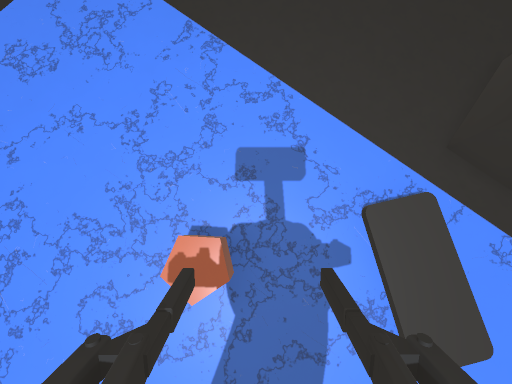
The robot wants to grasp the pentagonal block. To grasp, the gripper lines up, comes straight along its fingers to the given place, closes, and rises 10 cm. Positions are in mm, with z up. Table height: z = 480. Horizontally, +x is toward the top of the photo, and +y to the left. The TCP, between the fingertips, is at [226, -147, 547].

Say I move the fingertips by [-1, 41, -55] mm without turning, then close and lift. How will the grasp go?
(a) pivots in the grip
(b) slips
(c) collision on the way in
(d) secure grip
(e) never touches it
d

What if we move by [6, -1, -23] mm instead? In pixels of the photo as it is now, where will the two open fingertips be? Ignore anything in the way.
[205, 261] and [311, 261]

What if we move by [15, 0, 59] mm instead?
[148, 267] and [369, 267]

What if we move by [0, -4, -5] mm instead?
[204, 275] and [325, 275]

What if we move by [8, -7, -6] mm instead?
[209, 261] and [327, 261]
